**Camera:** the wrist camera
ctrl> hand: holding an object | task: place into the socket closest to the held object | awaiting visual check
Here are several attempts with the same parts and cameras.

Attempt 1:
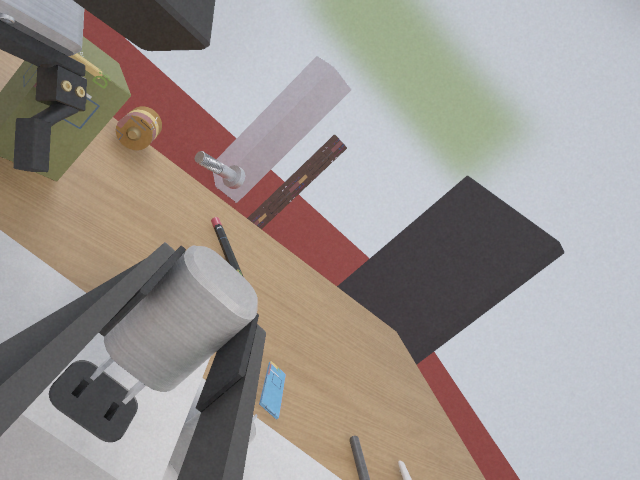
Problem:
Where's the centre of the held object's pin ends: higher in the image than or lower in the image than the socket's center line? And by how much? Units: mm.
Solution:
0 mm

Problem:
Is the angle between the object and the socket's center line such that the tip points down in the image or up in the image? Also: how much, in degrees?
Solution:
0°

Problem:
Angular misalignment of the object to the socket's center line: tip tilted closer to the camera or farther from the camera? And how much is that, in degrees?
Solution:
0°

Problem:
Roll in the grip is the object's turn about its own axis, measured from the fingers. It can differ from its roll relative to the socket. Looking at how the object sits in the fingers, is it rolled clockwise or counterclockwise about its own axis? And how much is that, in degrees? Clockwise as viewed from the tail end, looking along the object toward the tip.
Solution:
0°
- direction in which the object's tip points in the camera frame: [-0.73, 0.65, 0.21]
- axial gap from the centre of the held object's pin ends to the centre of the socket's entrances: 8 mm

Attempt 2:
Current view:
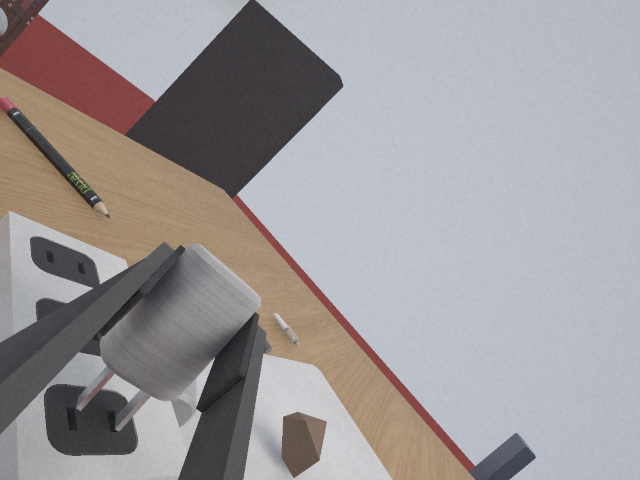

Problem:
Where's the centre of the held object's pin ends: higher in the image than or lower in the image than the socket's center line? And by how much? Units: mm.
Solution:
0 mm

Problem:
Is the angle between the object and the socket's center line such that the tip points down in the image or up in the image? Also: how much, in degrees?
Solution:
3° down

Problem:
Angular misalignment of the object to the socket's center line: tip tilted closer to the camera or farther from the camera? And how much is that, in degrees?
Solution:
14° closer

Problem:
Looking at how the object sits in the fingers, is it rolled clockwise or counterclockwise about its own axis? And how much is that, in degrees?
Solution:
11° counterclockwise
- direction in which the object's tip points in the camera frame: [-0.66, 0.74, -0.14]
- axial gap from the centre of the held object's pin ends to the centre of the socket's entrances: 2 mm

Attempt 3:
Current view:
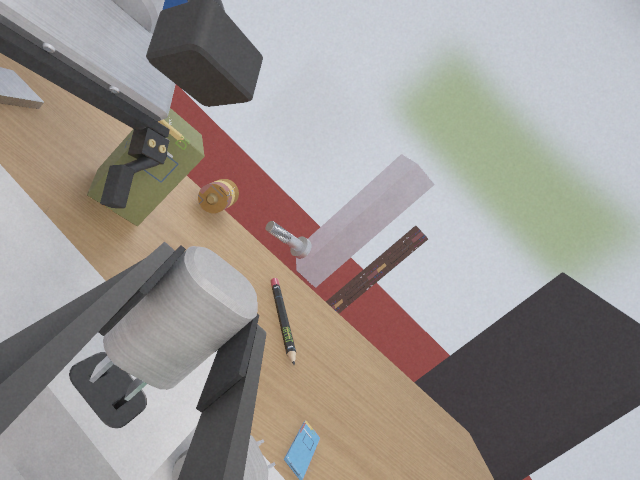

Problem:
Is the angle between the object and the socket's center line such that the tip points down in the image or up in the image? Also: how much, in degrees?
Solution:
0°

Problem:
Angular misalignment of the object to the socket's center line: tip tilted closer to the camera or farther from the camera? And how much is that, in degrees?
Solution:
0°

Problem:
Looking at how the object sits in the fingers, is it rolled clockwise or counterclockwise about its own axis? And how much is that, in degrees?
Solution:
11° counterclockwise
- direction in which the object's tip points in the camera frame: [-0.73, 0.65, 0.21]
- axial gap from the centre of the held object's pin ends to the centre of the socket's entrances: 12 mm

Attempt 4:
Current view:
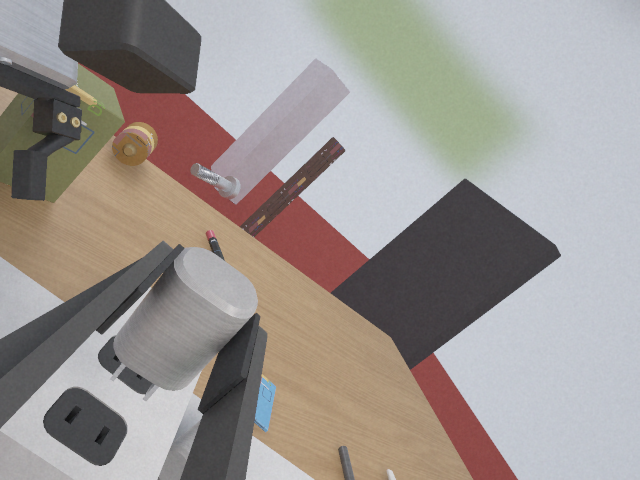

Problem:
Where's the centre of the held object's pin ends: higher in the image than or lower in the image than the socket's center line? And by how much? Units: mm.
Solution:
0 mm

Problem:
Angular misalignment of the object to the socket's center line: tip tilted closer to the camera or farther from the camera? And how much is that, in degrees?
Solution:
8° farther

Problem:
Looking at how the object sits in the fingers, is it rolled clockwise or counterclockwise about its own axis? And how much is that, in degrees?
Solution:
0°
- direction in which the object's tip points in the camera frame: [-0.63, 0.69, 0.35]
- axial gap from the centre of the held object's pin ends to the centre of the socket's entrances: 24 mm

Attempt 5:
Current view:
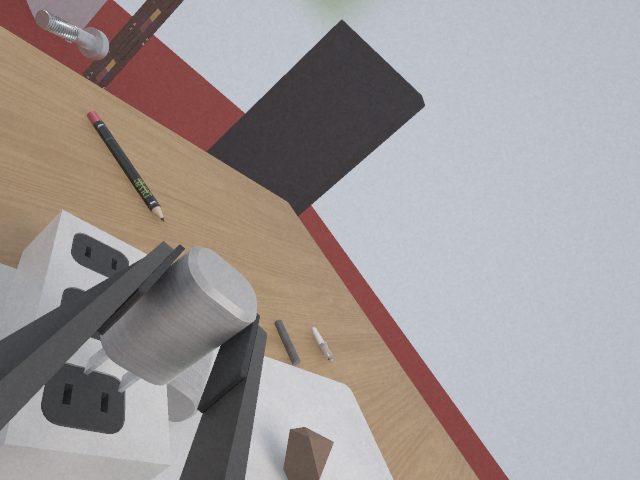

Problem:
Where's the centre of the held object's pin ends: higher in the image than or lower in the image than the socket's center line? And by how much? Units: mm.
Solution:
2 mm higher

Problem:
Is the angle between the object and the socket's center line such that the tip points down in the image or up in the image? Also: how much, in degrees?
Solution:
3° up

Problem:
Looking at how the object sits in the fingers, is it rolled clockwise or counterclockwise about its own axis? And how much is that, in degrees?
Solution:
15° counterclockwise
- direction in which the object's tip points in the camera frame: [-0.78, 0.58, 0.22]
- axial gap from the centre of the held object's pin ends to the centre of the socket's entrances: 9 mm

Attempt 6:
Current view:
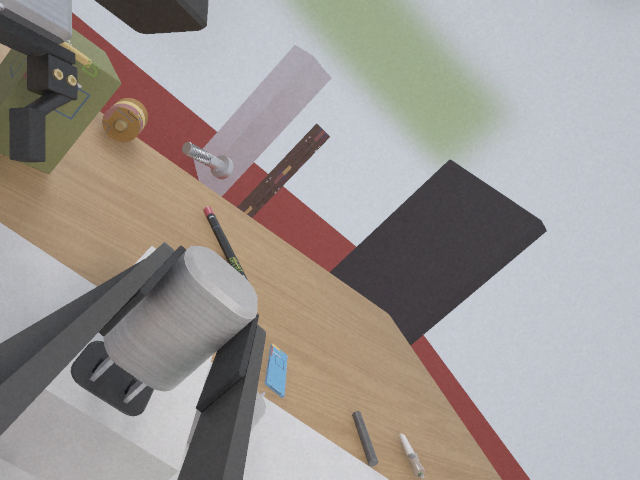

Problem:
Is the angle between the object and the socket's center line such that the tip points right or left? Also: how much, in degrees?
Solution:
2° left

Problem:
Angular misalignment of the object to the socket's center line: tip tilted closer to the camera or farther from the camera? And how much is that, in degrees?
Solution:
1° farther

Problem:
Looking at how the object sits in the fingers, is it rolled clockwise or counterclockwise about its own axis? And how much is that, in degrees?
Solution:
4° counterclockwise
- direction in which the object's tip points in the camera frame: [-0.73, 0.65, 0.21]
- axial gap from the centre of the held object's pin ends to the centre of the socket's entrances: 1 mm

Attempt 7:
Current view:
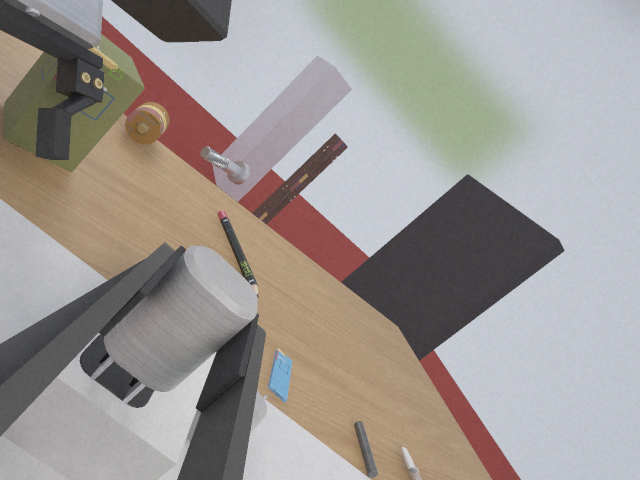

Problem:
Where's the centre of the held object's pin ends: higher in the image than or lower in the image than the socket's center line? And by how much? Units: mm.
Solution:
2 mm lower

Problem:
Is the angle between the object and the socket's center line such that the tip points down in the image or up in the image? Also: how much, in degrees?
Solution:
0°

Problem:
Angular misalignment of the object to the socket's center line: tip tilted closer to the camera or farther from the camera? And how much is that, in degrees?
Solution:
0°

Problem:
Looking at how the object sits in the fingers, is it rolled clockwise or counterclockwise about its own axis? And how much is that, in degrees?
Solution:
0°
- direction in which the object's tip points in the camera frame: [-0.73, 0.65, 0.21]
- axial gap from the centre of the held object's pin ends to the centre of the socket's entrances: 1 mm

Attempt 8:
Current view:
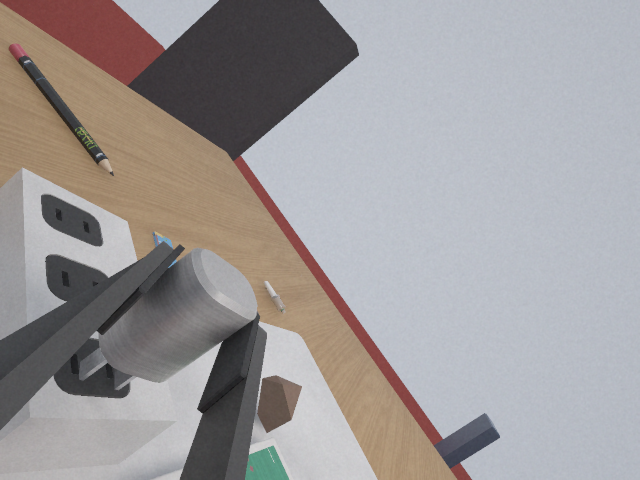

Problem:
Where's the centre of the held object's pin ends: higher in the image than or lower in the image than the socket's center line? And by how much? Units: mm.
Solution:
4 mm lower

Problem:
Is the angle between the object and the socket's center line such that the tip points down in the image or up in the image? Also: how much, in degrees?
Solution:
2° up

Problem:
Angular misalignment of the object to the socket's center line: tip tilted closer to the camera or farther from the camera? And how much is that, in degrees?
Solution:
1° farther

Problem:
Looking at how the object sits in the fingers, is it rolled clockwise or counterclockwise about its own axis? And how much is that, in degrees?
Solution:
31° counterclockwise
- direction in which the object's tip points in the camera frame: [-0.80, 0.58, 0.17]
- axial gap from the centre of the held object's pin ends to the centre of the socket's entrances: 1 mm
